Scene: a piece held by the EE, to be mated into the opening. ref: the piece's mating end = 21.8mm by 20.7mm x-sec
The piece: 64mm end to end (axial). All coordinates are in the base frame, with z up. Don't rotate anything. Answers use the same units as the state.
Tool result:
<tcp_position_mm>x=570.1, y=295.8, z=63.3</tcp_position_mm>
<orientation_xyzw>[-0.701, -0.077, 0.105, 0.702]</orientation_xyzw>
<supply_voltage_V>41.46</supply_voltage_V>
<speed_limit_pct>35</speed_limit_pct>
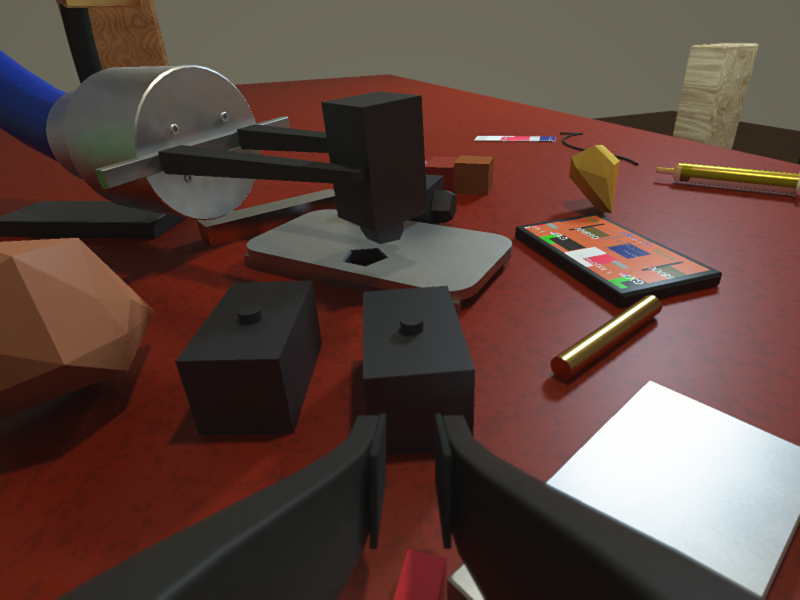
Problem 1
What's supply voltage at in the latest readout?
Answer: 41.46 V
